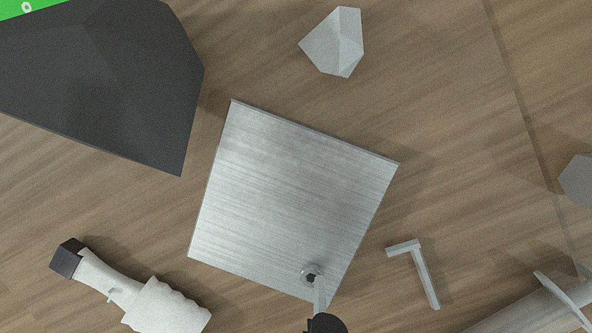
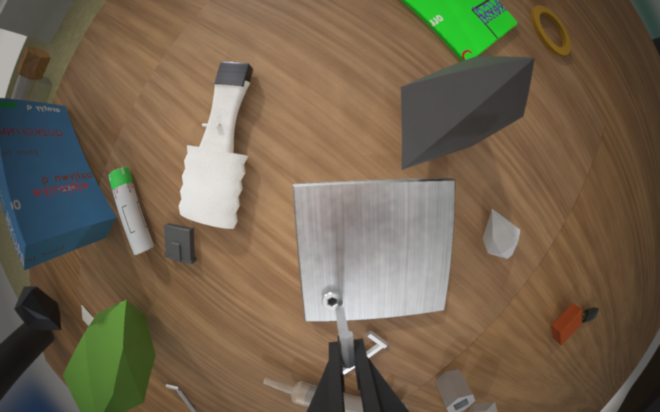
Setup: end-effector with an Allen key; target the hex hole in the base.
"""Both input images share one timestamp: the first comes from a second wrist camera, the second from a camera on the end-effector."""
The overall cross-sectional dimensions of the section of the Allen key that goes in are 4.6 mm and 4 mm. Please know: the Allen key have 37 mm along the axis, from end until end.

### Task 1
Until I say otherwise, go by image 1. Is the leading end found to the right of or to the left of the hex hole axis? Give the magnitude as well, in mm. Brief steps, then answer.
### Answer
Leading end at [319, 279], hex hole at [311, 278]
Gap along the axis ≈ 2.5 mm
Pushed straight in, it lands at [319, 274]
Its miss has a component of 8.3 px to the right
Scale that way ≈ 2.35 px/mm
Offset = 8.3 / 2.35 = 3.5 mm
Answer: right, 3.5 mm
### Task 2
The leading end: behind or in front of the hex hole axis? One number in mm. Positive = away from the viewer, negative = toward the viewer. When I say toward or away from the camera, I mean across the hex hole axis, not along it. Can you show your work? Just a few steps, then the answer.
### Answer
Image 1: leading end at [319, 279], hex hole at [311, 278]
Image 2: leading end at [339, 309], hex hole at [332, 302]
Let g be the gap along the axis, d the offset away from image 1's camera, and s the offset to the right in image 1
s ≈ 3.5 mm
In image 1 it looks -0.2 mm out along the axis: 0.63 g + 0.78 d - 0.02 s = -0.2
In image 2 it looks 3.4 mm across the axis (right is positive): -0.92 d + 0.38 s = 3.4
Solving: g = 2.6 mm, d = -2.2 mm
Answer: -2.2
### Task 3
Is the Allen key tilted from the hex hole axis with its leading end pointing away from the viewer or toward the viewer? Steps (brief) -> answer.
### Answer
Leading end at [319, 279]
10 mm back along its center line: [319, 295]
If it were straight, that would be at [319, 297]
The difference has a component of 1.6 px toward the viewer
At about 2.2 px/mm, that's 1.6 / 2.2 = 0.7 mm
Its back end leans asin(0.7 / 10) = 4° that way, so its leading end points away from the viewer
Answer: away
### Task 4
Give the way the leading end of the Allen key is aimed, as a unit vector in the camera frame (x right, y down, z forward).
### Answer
[0.06, -0.19, 0.98]
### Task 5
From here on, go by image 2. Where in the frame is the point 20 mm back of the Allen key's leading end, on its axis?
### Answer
[344, 335]
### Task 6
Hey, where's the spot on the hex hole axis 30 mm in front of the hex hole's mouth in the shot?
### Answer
[331, 342]
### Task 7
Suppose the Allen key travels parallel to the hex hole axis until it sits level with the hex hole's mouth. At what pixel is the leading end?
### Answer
[339, 306]
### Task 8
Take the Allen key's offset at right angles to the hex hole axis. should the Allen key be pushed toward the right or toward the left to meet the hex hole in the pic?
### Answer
toward the left
